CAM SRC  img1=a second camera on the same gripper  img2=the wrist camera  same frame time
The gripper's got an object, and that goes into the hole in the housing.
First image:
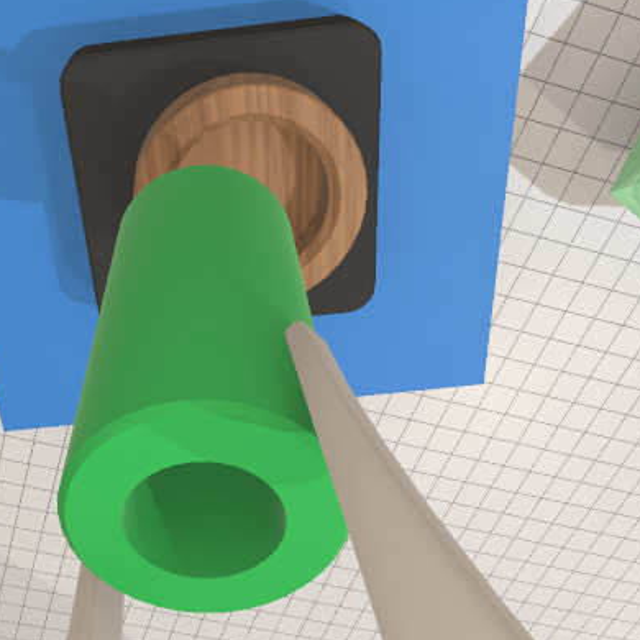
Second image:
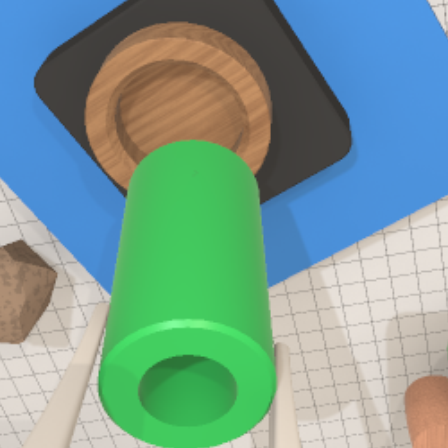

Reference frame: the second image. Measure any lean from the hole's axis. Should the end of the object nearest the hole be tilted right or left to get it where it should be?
right
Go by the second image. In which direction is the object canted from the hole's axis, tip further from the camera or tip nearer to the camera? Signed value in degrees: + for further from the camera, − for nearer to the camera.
0
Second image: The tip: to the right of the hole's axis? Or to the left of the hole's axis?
right
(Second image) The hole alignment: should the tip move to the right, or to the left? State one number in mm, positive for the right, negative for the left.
-7.7
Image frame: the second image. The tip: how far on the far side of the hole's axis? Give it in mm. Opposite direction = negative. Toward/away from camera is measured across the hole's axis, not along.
7.2
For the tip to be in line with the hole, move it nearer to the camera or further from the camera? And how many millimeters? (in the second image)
7.2 mm nearer
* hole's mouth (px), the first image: [250, 205]
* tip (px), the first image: [204, 249]
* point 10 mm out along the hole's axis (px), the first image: [255, 222]
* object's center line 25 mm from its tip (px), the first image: [204, 321]
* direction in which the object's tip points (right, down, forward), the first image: [0.05, -0.54, 0.84]
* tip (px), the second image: [193, 198]
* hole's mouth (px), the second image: [178, 128]
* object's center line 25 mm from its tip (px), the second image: [192, 258]
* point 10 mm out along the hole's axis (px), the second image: [173, 145]
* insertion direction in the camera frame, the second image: [0.00, -0.54, 0.84]
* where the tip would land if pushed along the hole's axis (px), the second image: [201, 159]
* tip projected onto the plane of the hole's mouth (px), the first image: [198, 210]
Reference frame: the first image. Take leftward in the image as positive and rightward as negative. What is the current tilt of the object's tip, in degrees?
-4°
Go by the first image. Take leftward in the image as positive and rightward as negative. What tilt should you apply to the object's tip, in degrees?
4°
